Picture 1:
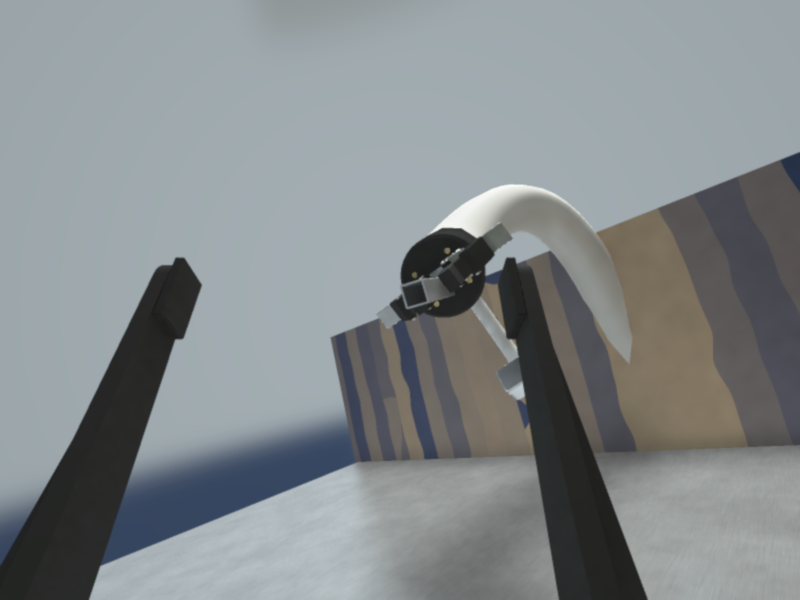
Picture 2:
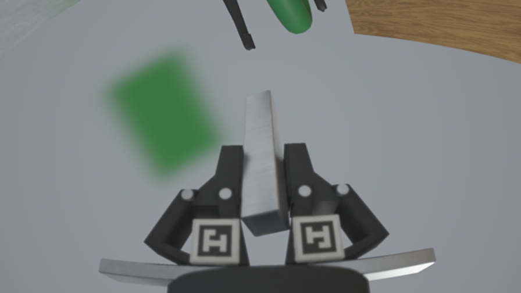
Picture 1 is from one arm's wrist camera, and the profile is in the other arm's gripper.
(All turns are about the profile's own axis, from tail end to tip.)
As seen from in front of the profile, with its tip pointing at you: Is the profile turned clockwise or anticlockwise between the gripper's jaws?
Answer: clockwise
